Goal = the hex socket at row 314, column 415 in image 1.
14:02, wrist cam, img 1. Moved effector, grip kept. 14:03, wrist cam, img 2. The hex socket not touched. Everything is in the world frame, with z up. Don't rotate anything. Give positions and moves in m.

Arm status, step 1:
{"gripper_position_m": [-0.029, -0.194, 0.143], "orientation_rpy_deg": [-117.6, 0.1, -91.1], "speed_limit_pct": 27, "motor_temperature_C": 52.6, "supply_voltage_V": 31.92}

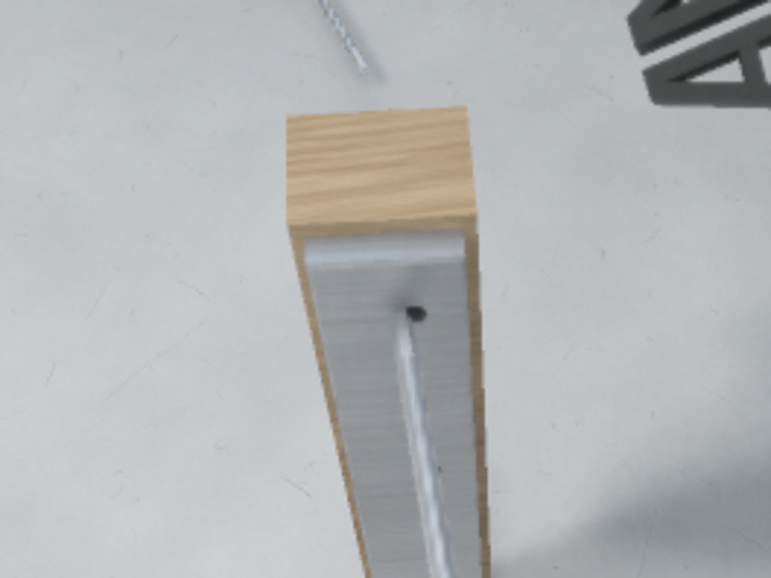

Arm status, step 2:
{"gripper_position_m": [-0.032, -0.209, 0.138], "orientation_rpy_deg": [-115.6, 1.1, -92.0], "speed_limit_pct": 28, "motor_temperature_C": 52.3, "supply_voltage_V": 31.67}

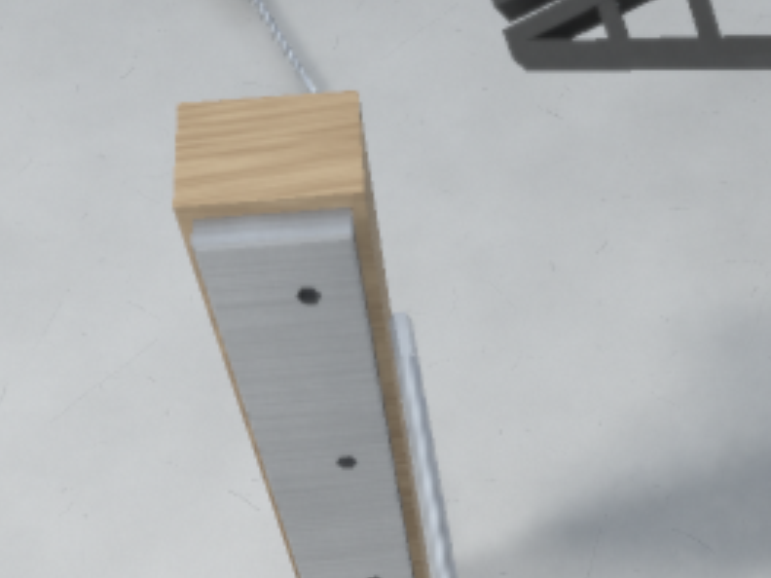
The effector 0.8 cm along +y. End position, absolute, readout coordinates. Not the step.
[-0.032, -0.201, 0.138]

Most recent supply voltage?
31.67 V

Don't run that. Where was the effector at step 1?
[-0.029, -0.194, 0.143]
